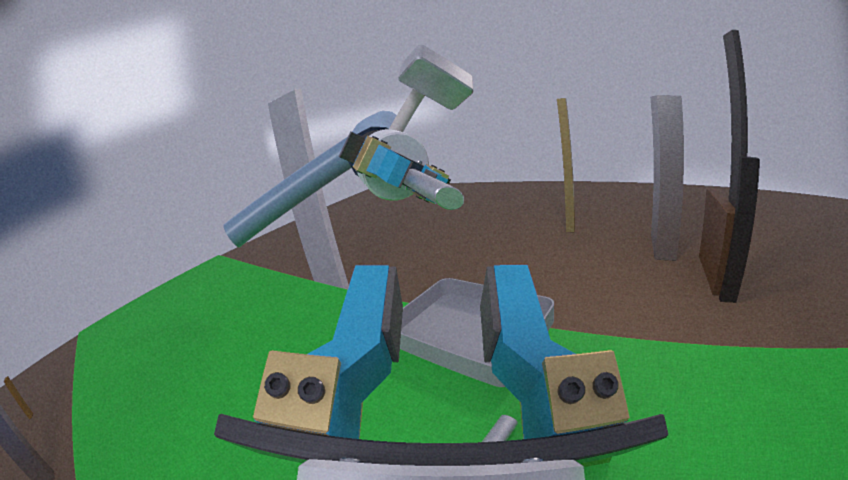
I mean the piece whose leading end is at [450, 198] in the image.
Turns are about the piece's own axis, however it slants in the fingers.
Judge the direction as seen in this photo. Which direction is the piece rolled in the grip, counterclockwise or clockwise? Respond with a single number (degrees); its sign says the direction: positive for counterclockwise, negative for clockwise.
4
